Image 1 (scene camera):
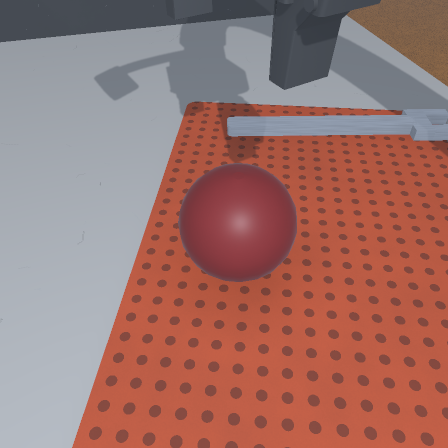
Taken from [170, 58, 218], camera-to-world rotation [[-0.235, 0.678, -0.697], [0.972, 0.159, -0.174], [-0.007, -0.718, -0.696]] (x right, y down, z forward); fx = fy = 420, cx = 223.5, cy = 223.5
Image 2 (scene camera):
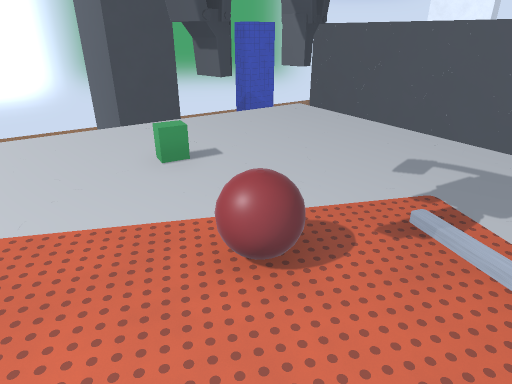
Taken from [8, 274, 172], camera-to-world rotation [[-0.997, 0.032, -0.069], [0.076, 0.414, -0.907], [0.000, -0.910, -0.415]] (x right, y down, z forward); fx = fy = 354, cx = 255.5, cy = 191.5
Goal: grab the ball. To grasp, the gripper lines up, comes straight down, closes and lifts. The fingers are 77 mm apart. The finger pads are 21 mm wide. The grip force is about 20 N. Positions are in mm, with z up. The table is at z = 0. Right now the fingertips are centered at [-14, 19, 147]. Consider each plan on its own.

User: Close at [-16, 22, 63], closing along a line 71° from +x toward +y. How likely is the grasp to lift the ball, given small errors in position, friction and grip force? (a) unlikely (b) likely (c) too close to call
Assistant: a

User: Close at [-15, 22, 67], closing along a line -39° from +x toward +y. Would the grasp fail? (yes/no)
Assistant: yes
